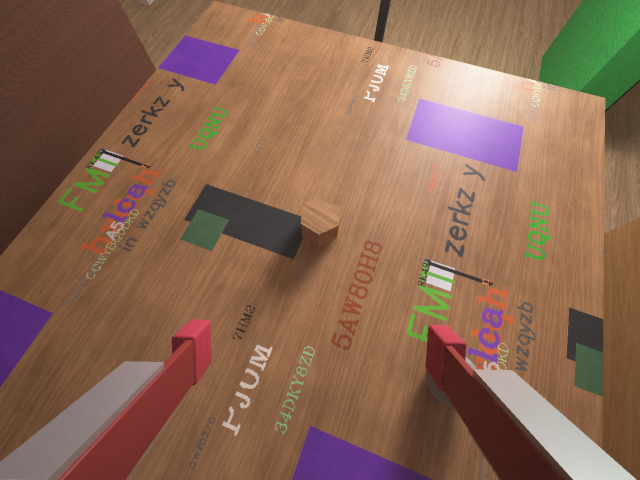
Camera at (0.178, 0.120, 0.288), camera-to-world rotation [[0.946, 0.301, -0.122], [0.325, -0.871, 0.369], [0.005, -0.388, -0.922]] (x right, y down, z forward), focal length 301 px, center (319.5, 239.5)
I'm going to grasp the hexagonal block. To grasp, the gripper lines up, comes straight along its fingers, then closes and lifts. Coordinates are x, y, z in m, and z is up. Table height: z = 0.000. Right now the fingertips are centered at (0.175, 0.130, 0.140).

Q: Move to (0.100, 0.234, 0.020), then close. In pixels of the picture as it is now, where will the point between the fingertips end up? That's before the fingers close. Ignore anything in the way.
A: (281, 221)

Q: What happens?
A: A finger hits the hexagonal block on the way in.

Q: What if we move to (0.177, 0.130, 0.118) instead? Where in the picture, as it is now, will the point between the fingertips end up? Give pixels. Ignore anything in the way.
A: (322, 348)

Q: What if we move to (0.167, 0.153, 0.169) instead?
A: (317, 275)

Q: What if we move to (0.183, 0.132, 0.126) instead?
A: (335, 347)
